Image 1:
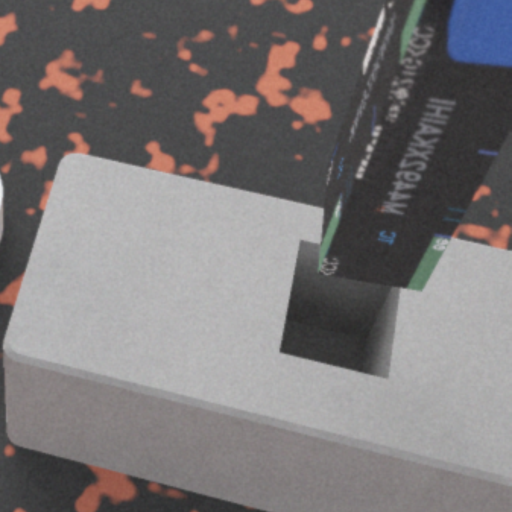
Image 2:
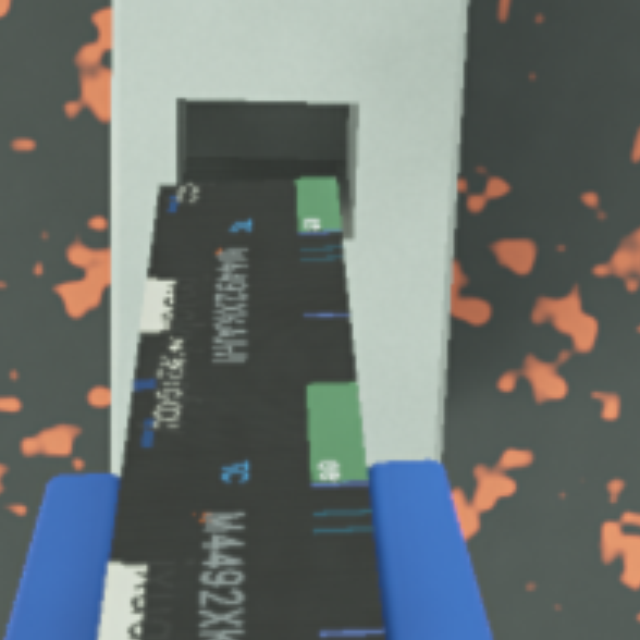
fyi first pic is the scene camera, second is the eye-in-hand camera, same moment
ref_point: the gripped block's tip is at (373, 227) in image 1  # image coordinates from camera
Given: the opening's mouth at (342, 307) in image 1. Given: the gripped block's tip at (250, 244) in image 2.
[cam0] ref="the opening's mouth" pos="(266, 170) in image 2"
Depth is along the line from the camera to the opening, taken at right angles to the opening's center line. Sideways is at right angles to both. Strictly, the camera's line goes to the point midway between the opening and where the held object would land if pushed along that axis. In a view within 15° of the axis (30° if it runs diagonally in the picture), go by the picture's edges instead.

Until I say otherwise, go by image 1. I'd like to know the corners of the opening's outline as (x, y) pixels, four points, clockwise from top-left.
(300, 239), (404, 263), (388, 379), (279, 352)
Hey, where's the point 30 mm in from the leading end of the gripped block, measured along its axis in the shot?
(426, 106)
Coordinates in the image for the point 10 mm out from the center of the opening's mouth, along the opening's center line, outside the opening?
(356, 276)
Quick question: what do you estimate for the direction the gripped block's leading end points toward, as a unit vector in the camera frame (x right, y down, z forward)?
[0.01, 0.53, 0.85]
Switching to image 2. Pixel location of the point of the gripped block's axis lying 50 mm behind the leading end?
(248, 473)
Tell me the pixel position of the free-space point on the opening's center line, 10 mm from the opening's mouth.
(265, 200)
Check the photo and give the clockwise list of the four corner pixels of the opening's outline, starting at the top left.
(176, 98), (359, 103), (353, 240), (174, 235)
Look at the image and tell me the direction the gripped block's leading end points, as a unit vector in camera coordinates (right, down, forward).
[0.00, -0.31, 0.95]
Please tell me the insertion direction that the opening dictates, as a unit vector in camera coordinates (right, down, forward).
[0.02, -0.31, 0.95]
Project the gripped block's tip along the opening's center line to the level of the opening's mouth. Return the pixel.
(254, 172)
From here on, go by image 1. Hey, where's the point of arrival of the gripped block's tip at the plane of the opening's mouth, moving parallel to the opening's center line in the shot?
(341, 299)
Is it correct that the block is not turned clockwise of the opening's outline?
Yes
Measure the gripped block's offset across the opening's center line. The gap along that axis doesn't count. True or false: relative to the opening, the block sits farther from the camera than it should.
True
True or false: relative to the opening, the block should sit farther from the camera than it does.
False
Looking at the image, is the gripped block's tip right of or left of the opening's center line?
left
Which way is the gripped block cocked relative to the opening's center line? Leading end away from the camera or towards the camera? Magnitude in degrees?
away, 1°
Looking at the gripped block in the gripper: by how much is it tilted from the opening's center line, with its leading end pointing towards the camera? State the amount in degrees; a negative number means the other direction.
-1
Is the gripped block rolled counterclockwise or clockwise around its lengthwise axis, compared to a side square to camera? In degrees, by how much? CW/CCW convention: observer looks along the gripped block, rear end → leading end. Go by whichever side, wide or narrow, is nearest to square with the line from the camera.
counterclockwise, 16°
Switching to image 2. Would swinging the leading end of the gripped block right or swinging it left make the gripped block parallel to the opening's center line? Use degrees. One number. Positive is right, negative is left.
1
